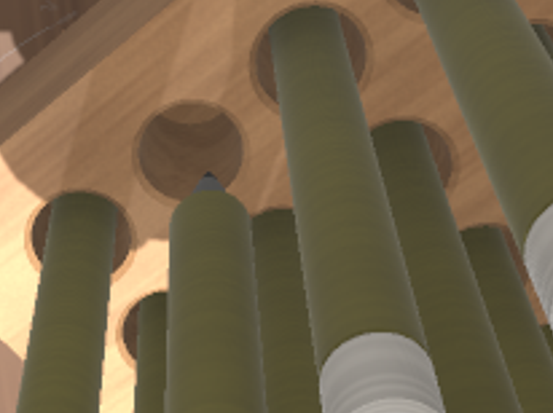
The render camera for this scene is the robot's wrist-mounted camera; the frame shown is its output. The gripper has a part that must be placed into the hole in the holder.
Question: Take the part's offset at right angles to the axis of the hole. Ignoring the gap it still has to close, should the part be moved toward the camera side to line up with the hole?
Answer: No

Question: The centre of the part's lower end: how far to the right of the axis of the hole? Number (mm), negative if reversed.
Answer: 3

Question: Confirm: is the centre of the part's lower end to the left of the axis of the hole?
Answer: no

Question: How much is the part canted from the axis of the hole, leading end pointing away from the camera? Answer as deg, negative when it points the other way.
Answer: 0
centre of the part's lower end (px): [208, 175]
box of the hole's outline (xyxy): [138, 105, 243, 204]
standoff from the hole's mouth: 16 mm
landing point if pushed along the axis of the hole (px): [207, 136]
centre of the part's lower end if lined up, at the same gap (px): [191, 195]
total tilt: 0 degrees
